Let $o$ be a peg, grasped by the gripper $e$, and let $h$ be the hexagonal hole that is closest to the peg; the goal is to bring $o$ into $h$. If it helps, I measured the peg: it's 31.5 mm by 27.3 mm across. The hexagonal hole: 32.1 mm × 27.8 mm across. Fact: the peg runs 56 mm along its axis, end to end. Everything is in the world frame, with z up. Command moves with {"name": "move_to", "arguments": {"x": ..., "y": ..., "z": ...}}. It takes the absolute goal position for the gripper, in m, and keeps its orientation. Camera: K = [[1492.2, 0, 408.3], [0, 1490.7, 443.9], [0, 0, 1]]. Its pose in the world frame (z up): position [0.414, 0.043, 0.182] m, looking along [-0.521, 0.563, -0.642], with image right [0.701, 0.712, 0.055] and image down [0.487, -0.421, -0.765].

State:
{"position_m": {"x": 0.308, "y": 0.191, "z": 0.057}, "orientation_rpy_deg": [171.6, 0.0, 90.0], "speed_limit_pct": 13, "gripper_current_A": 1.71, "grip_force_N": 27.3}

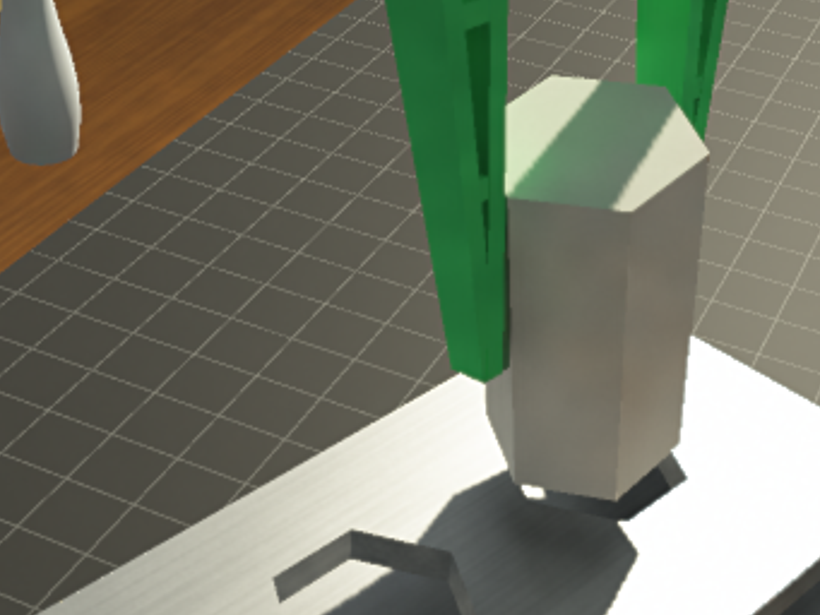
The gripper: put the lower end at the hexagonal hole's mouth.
{"name": "move_to", "arguments": {"x": 0.307, "y": 0.197, "z": 0.047}}
